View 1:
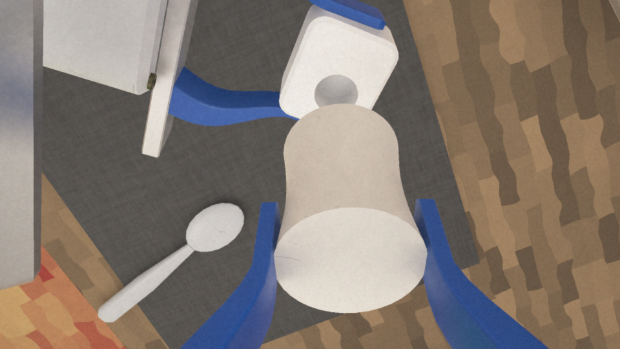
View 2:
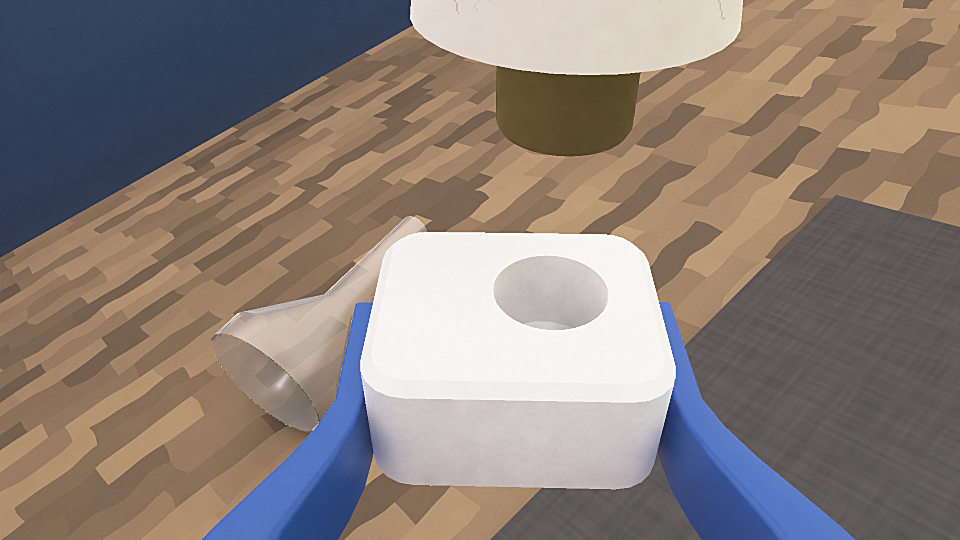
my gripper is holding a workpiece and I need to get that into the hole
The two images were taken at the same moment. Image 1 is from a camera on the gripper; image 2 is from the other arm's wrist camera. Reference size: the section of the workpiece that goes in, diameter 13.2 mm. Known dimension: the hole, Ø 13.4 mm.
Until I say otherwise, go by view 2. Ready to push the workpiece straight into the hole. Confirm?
Yes. It's lined up and straight, so push it straight in.
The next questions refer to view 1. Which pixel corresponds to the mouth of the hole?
(336, 95)
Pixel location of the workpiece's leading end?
(338, 131)
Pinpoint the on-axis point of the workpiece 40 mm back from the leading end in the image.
(347, 237)
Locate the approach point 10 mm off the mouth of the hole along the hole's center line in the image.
(337, 111)
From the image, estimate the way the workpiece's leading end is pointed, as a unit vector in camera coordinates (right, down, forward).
[0.01, -0.60, 0.80]
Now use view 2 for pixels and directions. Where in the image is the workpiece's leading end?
(563, 124)
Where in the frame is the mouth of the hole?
(550, 290)
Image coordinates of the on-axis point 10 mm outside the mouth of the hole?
(556, 219)
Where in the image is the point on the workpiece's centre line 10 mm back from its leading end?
(571, 21)
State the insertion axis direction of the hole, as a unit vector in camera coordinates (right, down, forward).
[0.00, 0.78, 0.62]
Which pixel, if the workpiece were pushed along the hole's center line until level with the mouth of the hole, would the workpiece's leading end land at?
(550, 290)
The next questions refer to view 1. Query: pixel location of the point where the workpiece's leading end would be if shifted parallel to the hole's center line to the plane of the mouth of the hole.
(336, 95)
